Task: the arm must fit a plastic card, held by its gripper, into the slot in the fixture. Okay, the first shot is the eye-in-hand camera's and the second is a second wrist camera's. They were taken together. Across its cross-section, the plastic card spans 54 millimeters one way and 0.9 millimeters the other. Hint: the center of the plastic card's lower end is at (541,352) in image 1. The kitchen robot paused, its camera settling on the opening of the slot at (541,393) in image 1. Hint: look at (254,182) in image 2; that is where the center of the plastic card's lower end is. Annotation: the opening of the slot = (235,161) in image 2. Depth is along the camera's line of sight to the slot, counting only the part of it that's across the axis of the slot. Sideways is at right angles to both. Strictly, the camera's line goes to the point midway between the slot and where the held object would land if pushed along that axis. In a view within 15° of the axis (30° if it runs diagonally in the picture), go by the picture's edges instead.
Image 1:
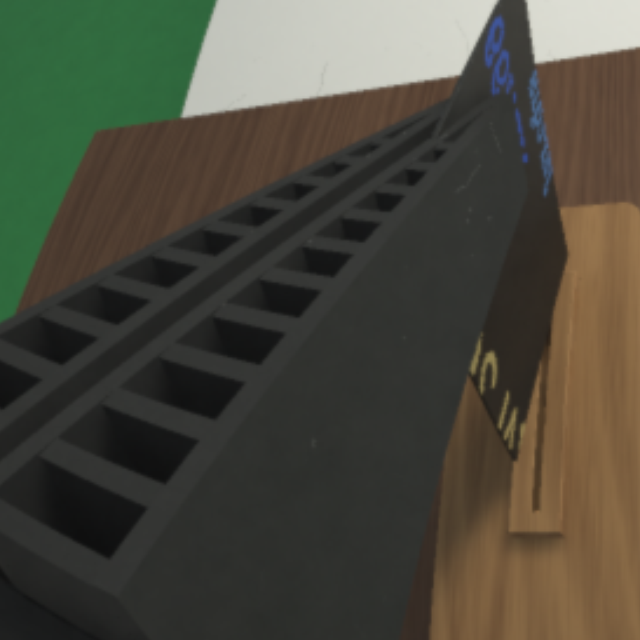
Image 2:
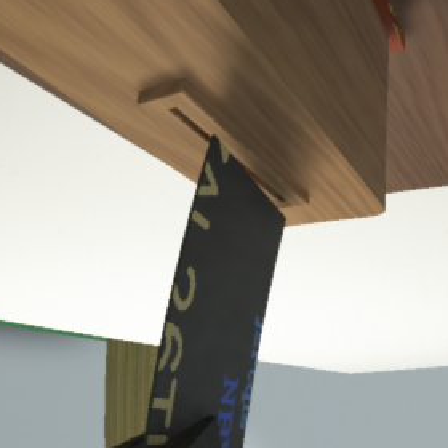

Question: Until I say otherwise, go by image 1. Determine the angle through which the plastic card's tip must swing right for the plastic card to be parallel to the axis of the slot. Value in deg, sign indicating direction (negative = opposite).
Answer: 8

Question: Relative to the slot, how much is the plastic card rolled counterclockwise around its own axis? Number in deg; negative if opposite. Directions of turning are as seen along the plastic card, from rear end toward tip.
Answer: -8

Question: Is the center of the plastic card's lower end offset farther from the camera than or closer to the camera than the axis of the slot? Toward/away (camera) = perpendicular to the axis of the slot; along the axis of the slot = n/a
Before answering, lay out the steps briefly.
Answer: Image 1: tip at (541,352), slot at (541,393)
Image 2: tip at (254,182), slot at (235,161)
Let g be the gap along the axis, d the offset away from image 1's camera, and s the offset to the right in image 1
s ≈ 5.4 mm
In image 1 it looks 7.4 mm out along the axis: 0.54 g + 0.84 d - 0.02 s = 7.4
In image 2 it looks 4.8 mm out along the axis: 0.9 g + 0.16 d + 0.4 s = 4.8
Solving: g = 1.5 mm, d = 8.0 mm
So: Farther

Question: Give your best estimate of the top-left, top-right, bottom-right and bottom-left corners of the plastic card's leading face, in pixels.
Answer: (563,259), (567,259), (518,456), (514,455)

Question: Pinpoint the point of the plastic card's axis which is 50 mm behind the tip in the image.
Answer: (501,217)

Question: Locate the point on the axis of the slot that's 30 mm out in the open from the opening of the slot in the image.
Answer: (490,323)

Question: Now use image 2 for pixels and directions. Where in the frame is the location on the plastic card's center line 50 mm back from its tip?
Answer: (211,380)

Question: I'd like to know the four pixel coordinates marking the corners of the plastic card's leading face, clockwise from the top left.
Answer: (214,136), (218,137), (285,216), (282,215)

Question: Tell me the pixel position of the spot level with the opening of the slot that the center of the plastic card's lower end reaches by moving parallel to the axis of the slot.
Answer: (255,176)

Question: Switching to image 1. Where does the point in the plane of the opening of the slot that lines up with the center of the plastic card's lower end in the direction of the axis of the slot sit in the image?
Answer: (543,355)

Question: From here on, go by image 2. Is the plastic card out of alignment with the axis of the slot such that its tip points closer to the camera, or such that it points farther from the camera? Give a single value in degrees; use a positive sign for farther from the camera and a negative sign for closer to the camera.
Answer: -5

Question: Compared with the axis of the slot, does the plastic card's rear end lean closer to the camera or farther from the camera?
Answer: Farther

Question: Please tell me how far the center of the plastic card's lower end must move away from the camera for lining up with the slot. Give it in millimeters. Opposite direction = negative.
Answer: -8.1
